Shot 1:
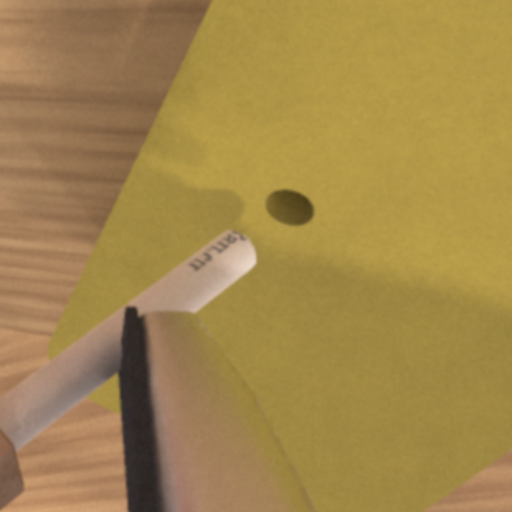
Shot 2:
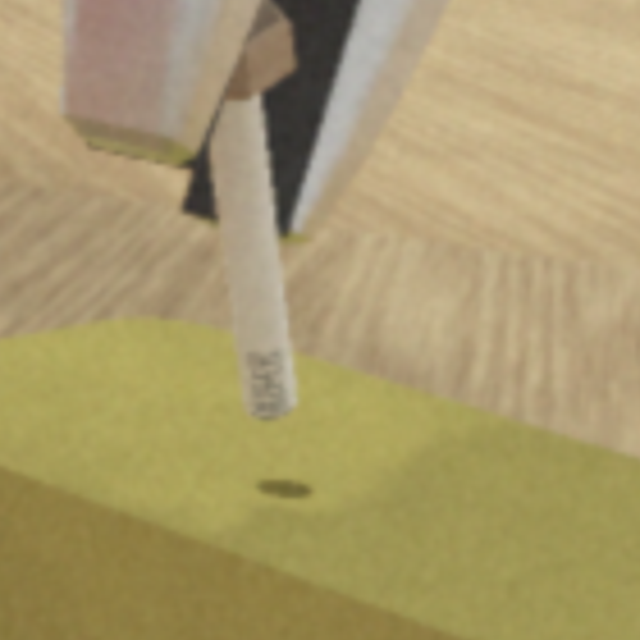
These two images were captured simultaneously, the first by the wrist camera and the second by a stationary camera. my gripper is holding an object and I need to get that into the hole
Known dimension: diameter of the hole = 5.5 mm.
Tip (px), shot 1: (243, 245)
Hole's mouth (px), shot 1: (289, 207)
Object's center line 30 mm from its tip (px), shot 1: (36, 402)
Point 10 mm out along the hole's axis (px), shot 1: (266, 271)
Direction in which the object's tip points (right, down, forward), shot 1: [0.74, -0.50, 0.45]
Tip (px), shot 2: (270, 409)
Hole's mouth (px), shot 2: (283, 488)
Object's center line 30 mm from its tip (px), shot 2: (236, 134)
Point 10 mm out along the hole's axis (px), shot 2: (295, 385)
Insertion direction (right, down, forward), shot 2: [-0.12, 0.99, 0.13]
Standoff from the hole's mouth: 8 mm
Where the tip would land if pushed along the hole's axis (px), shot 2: (261, 494)
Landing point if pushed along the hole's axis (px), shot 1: (263, 194)
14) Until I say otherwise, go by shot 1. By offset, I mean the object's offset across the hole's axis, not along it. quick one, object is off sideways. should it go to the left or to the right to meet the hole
to the right
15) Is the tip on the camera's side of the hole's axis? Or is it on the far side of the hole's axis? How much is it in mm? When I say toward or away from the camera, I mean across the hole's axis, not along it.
Camera's side, 1 mm
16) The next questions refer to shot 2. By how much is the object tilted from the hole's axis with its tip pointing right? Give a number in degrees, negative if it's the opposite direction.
11
